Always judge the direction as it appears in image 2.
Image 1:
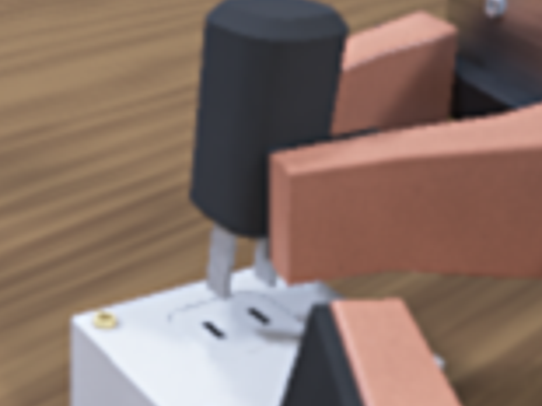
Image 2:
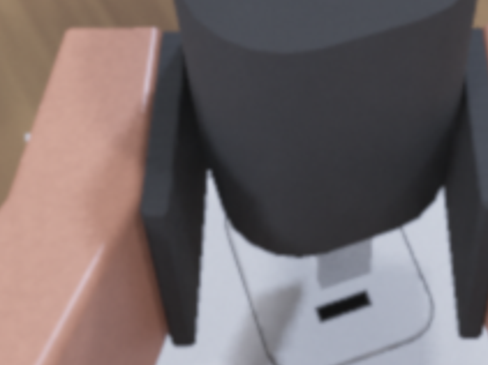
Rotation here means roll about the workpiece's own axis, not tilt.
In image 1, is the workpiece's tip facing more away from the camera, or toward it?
Away
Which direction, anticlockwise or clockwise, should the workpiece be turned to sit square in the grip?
Clockwise
